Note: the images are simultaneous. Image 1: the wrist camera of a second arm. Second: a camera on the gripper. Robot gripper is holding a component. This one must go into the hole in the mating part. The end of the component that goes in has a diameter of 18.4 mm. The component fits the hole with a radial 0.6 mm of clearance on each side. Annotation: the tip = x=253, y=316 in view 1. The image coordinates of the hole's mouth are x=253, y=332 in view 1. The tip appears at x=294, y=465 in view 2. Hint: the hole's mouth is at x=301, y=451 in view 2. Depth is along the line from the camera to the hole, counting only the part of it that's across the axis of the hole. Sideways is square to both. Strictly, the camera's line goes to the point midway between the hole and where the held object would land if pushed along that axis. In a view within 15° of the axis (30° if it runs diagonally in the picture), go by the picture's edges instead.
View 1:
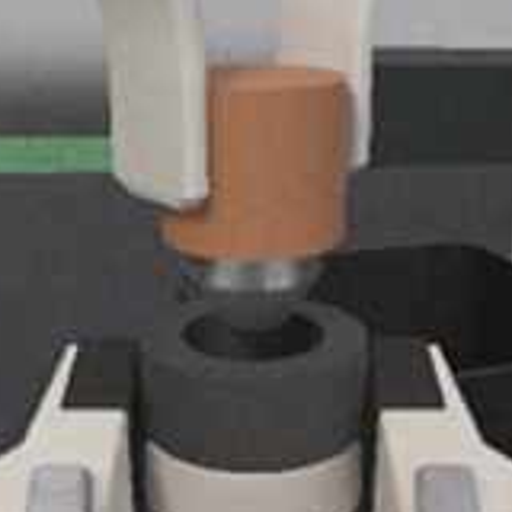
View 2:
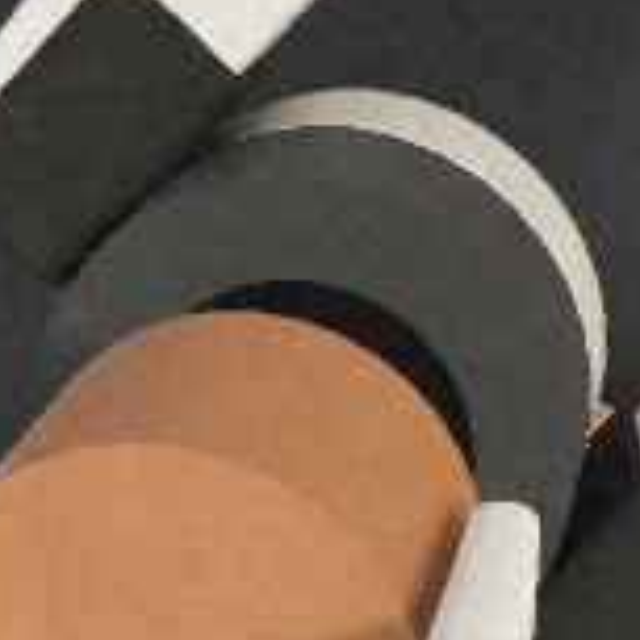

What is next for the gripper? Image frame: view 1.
It's lined up and straight, so push it straight in.
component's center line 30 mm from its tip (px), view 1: x=253, y=95
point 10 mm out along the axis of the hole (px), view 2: x=268, y=512
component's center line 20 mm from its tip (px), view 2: x=220, y=598
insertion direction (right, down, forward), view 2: [0.06, -0.46, 0.88]
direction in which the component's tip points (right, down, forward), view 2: [0.06, -0.46, 0.88]
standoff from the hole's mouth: 0.0024 m
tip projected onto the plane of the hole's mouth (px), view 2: x=301, y=451
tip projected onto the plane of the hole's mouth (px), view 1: x=253, y=332
